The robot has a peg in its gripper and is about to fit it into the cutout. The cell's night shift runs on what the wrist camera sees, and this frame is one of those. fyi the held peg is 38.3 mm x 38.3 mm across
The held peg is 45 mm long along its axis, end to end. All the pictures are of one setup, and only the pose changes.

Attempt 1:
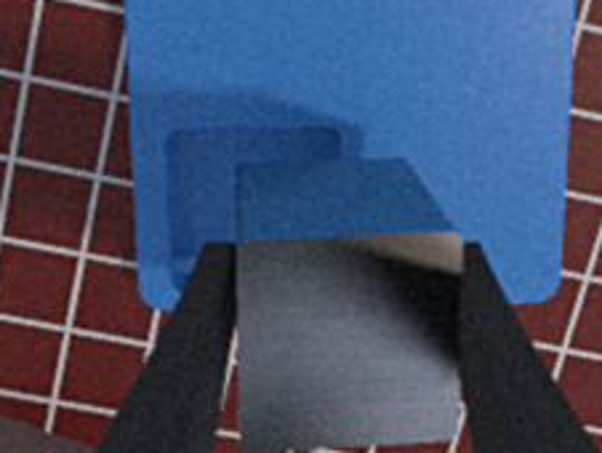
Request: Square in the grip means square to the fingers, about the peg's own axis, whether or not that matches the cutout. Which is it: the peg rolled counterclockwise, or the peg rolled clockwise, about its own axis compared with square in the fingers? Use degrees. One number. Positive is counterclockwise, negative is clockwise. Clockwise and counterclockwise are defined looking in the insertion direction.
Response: 0
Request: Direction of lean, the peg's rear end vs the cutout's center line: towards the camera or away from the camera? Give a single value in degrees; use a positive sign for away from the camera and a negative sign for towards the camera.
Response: -5
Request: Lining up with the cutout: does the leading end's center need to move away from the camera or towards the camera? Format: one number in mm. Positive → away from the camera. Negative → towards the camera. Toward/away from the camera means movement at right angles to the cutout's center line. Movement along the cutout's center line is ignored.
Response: 0.8
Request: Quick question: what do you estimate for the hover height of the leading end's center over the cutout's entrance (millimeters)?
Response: 19.1 mm

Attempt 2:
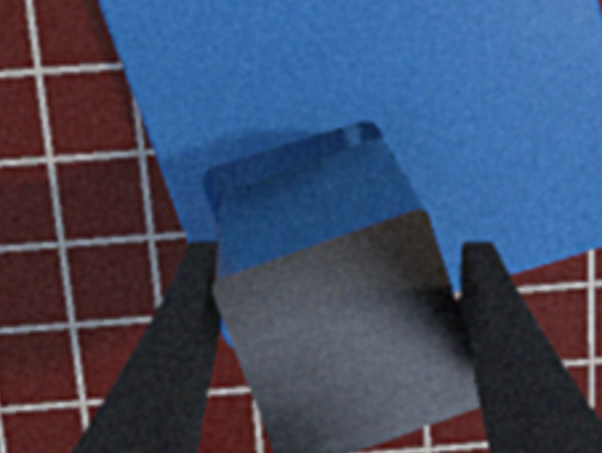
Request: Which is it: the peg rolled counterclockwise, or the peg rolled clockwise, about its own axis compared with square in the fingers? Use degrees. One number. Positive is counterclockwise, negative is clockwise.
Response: 18
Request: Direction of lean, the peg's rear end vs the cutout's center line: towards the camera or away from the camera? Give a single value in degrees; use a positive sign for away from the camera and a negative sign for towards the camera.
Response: -3
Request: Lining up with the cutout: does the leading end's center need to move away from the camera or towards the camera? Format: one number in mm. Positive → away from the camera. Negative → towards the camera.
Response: -0.2
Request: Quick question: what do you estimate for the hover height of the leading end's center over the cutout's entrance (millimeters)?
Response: 8.5 mm

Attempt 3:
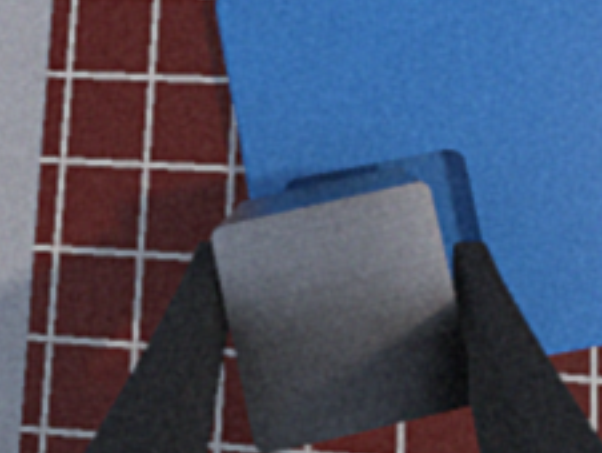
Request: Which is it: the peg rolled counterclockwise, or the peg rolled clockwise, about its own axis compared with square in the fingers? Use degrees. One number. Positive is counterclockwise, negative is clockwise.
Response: 12
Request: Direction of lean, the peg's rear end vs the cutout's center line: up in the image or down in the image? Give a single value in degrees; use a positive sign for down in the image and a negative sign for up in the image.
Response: 1
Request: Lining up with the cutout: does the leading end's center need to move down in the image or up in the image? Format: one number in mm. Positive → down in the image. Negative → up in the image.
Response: -2.3
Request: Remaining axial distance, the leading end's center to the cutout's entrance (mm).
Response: Can't tell exactly from nearly end-on: roughly 0 to 19 mm. A look from the side would help.

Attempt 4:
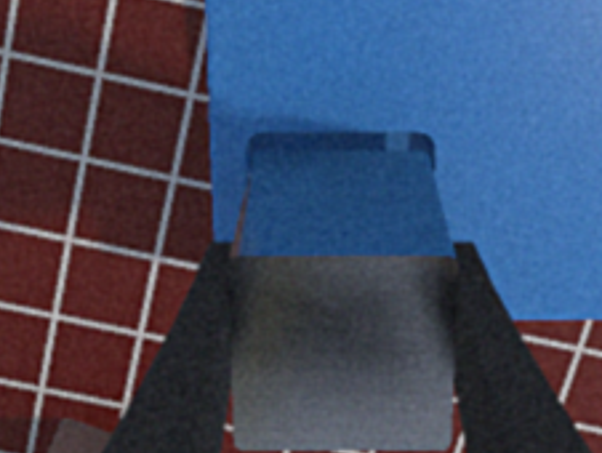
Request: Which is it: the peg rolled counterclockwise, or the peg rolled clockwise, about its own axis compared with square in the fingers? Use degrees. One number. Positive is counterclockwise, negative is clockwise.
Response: 0
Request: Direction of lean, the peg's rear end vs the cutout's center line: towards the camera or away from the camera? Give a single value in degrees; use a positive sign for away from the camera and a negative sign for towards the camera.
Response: 0
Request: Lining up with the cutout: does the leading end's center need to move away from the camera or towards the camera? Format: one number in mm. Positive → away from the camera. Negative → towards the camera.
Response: 0.0
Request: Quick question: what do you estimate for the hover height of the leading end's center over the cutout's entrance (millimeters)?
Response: 5.7 mm
